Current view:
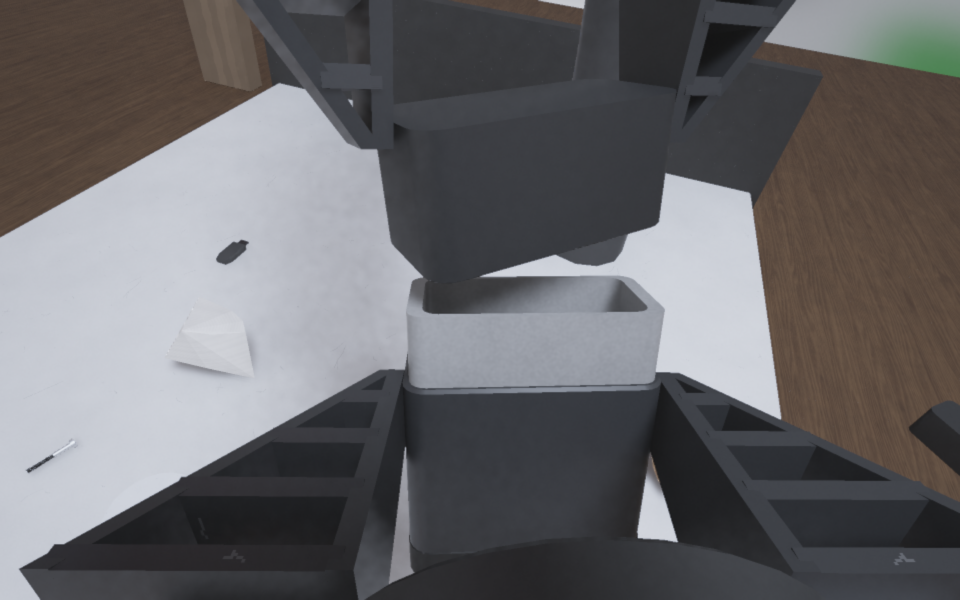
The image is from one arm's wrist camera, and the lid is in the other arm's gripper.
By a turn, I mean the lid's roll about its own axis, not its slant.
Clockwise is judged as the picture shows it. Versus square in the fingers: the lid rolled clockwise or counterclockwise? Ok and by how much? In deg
5° counterclockwise
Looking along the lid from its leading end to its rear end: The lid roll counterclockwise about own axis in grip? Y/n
no
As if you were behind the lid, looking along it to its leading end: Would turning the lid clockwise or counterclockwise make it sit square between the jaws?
clockwise
